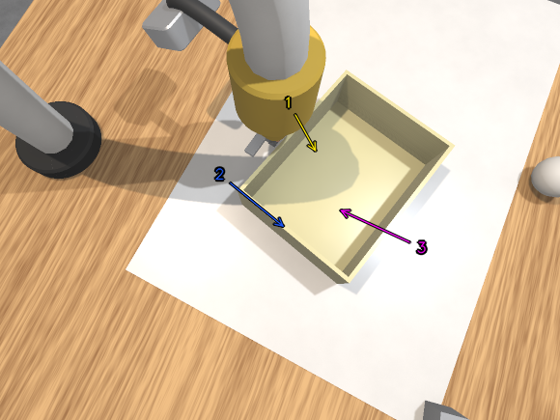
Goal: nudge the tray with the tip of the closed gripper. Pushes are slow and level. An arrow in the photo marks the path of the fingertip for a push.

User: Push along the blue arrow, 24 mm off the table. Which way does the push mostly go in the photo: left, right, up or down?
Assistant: right

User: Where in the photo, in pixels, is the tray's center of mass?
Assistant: (340, 179)

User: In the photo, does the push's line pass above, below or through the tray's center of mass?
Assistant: Below it

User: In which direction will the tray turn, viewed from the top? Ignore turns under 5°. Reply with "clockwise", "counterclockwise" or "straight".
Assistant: counterclockwise
